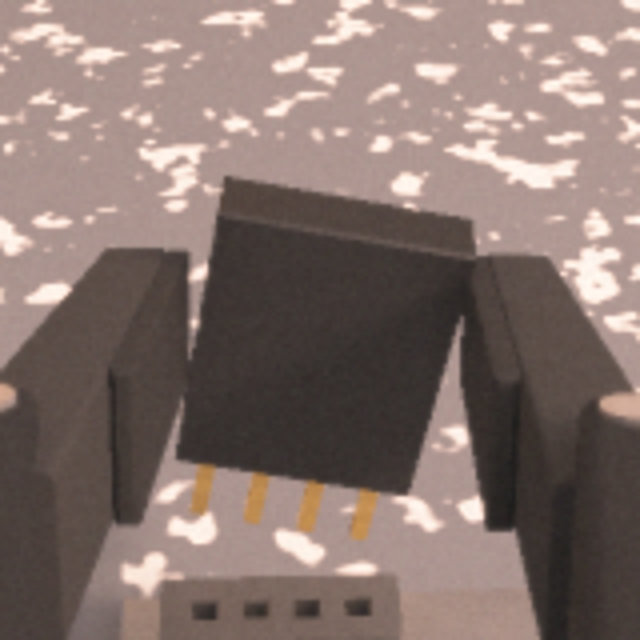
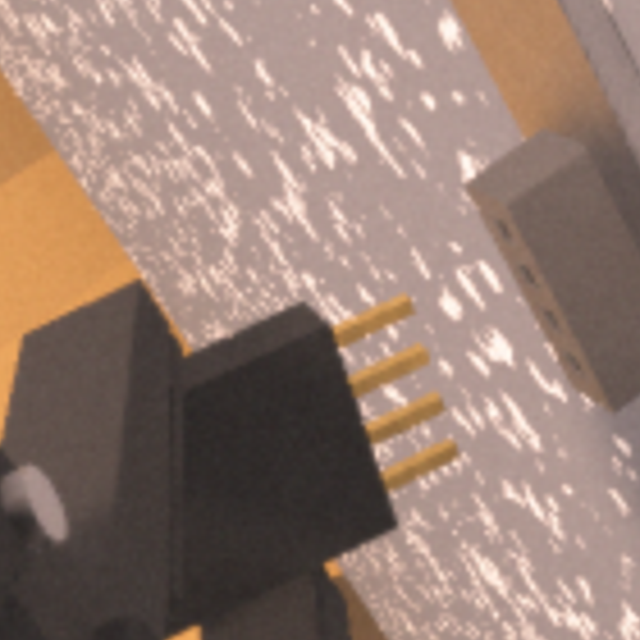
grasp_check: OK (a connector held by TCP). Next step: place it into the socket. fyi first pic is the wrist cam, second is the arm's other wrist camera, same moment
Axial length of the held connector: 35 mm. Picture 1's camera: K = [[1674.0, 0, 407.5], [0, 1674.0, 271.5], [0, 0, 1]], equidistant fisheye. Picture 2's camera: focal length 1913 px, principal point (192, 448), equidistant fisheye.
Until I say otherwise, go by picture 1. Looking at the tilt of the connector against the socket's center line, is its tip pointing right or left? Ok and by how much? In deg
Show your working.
Tip at (278, 521)
30 mm back along its center line: (338, 263)
If it were straight, that would be at (272, 260)
The difference has a component of 66.4 px right
At about 11.99 px/mm, that's 66.4 / 11.99 = 5.5 mm
Its back end leans asin(5.5 / 30) = 11° that way, so its tip points left
Answer: left, 11°
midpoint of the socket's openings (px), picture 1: (280, 607)
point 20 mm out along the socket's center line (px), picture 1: (275, 457)
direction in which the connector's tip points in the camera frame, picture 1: [-0.21, 0.81, 0.55]
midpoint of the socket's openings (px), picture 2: (540, 299)
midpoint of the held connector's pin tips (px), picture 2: (432, 377)
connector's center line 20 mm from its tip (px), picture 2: (230, 473)
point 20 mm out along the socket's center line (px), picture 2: (360, 427)
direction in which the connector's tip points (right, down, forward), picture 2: [0.90, -0.42, 0.13]
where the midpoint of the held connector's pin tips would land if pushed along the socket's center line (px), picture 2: (541, 299)
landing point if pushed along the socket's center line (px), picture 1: (281, 609)
